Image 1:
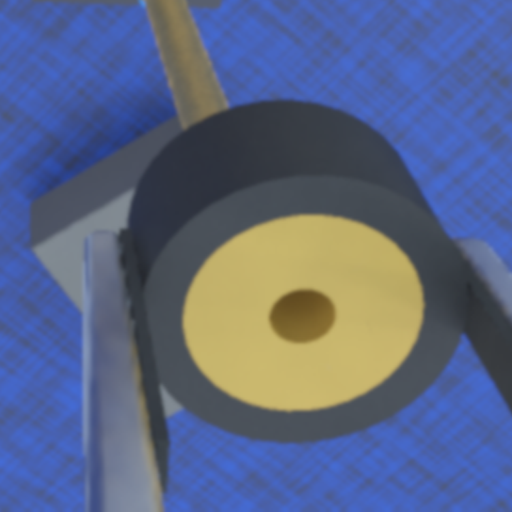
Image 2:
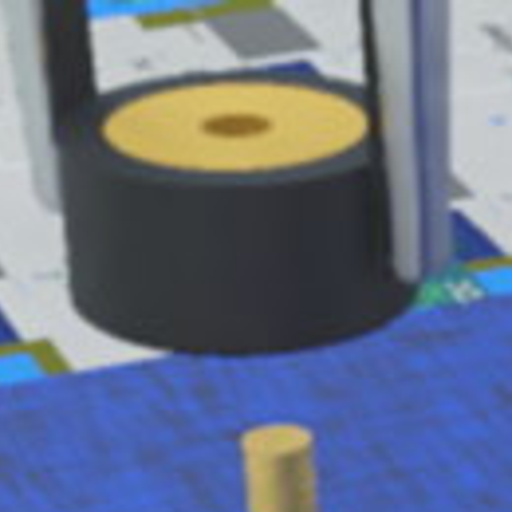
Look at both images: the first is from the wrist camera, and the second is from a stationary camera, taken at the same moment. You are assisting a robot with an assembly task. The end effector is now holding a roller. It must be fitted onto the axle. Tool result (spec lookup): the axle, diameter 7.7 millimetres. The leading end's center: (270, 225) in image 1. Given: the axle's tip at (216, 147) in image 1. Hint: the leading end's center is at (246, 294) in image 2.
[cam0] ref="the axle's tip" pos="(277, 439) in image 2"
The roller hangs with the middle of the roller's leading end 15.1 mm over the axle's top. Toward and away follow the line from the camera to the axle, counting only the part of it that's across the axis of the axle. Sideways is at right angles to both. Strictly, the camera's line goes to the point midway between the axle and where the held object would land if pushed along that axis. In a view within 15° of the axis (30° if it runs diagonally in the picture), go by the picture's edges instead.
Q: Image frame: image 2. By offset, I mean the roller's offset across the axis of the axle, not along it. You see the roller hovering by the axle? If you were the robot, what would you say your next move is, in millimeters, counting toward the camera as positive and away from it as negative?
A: +6 mm
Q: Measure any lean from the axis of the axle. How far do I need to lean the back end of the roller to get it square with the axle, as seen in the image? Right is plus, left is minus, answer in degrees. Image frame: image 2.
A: -2°
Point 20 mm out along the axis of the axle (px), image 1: (241, 218)
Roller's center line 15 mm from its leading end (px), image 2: (238, 165)
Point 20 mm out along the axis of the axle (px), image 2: (262, 273)
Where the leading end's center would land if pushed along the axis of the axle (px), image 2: (257, 418)
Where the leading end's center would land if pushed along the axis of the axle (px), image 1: (249, 171)
